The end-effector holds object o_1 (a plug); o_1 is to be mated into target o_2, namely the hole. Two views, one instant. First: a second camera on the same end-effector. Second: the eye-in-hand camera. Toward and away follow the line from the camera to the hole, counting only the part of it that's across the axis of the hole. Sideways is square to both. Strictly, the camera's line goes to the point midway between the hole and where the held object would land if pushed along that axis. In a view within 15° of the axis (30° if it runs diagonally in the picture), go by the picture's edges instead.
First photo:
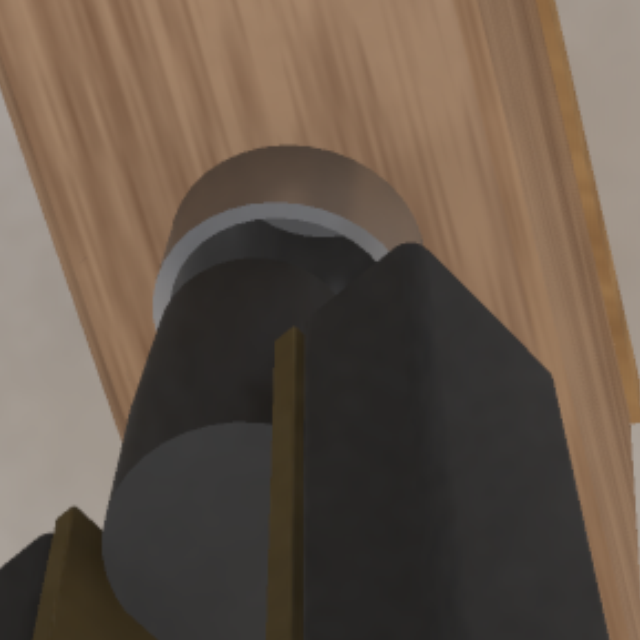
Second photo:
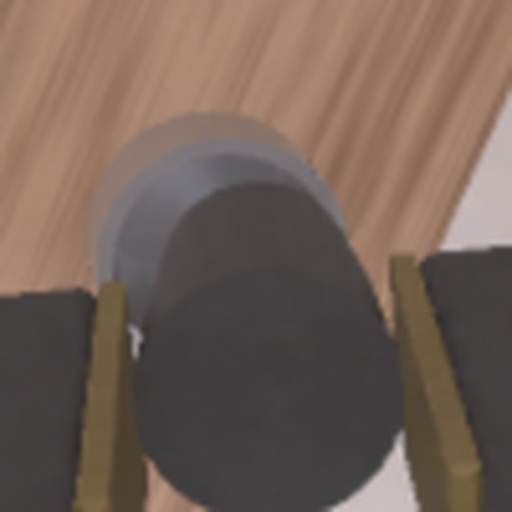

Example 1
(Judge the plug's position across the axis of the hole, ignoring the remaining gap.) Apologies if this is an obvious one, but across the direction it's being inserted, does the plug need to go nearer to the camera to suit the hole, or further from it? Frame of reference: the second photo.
nearer

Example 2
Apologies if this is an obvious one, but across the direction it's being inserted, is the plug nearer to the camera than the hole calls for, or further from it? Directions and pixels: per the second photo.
further

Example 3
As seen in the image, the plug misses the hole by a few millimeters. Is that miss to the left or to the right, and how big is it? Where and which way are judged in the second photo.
To the right, 1.7 mm

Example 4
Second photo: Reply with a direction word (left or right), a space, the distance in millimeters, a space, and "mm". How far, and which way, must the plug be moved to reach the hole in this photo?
left 1.7 mm

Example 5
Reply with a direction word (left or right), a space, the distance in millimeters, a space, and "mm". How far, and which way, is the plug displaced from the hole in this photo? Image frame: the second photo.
right 1.7 mm

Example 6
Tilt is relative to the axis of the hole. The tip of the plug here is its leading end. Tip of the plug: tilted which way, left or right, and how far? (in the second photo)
8° to the right
